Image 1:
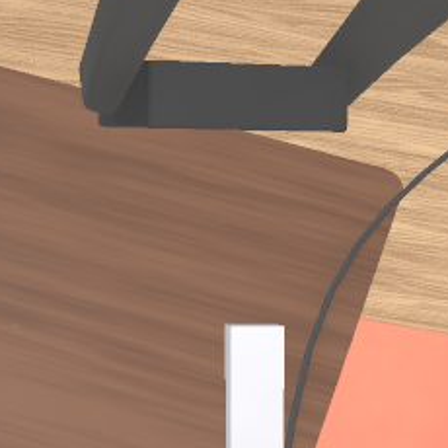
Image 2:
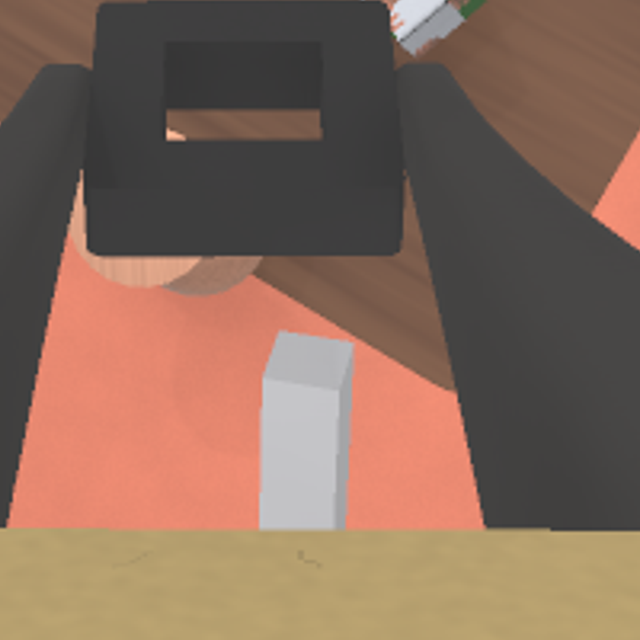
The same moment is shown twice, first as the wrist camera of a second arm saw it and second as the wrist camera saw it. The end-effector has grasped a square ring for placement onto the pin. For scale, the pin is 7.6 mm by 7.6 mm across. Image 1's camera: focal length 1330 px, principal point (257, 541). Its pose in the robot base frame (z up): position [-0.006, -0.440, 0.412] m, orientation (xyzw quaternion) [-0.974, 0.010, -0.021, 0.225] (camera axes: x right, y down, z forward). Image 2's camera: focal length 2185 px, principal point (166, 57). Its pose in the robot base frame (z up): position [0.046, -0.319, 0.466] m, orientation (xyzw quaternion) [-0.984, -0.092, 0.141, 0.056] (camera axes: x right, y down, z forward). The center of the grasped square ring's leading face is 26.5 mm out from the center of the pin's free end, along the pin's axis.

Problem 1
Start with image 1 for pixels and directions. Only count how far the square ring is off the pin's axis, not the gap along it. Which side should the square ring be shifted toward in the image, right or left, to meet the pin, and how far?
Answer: Right, 5 mm
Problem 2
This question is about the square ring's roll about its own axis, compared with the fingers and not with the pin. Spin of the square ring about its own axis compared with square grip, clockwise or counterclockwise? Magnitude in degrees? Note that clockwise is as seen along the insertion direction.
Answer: 0°
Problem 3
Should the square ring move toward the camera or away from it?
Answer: away
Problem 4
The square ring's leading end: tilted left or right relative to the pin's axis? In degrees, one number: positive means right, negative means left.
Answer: -1
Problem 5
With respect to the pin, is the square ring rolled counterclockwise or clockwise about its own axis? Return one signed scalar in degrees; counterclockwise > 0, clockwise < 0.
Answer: +13
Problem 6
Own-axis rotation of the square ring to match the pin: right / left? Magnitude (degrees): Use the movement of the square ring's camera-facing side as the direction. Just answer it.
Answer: 13° left
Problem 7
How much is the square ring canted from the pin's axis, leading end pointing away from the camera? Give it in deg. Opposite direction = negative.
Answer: +5
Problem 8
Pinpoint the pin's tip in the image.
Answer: (254, 325)
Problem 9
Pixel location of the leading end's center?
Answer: (218, 129)
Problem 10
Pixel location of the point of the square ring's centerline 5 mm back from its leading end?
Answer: (218, 90)
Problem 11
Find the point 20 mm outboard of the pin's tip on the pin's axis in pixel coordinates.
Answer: (253, 181)
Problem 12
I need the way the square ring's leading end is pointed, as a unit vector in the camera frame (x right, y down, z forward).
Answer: [-0.02, 0.96, 0.30]
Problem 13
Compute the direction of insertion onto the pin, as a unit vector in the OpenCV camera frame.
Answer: [0.00, 0.98, 0.20]
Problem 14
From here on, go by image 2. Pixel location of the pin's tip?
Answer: (308, 360)
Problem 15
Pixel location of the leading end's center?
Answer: (243, 158)
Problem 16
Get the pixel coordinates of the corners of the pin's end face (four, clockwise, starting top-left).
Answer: (279, 330), (354, 342), (339, 390), (262, 378)
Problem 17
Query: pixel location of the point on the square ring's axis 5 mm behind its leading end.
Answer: (243, 114)
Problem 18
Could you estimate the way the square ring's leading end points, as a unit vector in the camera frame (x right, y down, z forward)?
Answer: [0.02, 0.80, 0.60]
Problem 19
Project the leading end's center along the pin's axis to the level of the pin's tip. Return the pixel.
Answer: (240, 386)
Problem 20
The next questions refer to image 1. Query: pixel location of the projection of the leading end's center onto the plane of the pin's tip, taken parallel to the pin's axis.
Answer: (219, 327)
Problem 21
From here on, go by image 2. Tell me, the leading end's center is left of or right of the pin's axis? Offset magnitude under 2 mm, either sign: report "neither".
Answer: Left
